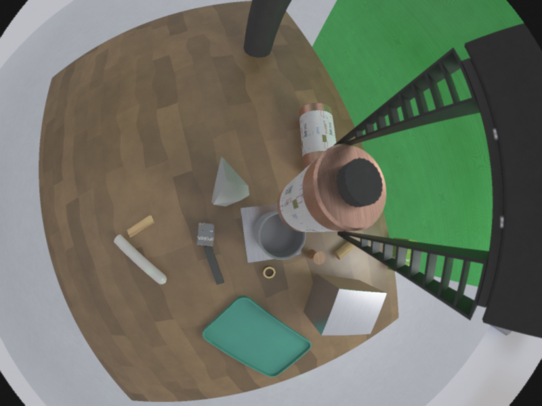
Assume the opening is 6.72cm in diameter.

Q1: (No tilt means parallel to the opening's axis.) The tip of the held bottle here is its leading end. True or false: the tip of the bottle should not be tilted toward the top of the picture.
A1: False
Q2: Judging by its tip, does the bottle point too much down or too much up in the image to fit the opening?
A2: down
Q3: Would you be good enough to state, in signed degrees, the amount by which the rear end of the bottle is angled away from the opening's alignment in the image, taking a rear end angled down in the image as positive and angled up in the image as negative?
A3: -4°
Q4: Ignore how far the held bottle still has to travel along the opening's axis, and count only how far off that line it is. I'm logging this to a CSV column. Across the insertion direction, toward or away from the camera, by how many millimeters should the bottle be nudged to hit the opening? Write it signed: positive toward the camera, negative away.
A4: 8.5
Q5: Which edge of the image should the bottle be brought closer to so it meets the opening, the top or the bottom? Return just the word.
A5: bottom
